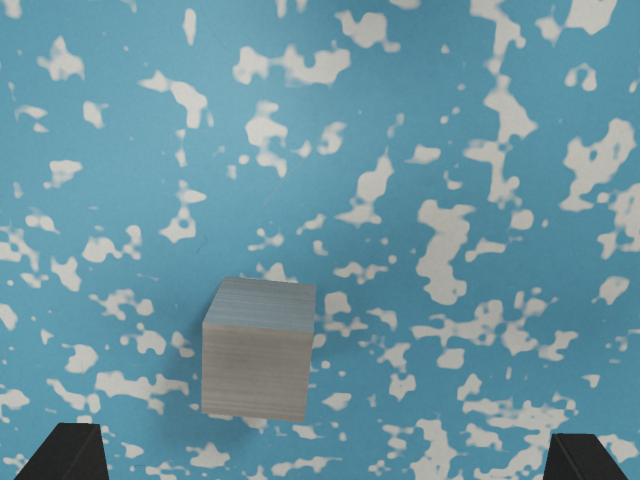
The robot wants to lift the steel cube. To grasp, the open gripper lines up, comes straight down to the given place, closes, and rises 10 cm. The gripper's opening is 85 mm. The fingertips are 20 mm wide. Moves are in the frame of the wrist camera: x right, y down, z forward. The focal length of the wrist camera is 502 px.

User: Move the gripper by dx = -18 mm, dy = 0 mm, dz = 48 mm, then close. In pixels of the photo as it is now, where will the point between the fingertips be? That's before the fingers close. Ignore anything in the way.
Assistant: [261, 392]

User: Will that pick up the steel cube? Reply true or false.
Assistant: true

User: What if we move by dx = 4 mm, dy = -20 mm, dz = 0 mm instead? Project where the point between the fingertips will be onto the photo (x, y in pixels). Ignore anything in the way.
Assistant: [343, 368]

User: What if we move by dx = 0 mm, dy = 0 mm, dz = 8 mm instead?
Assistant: [323, 451]
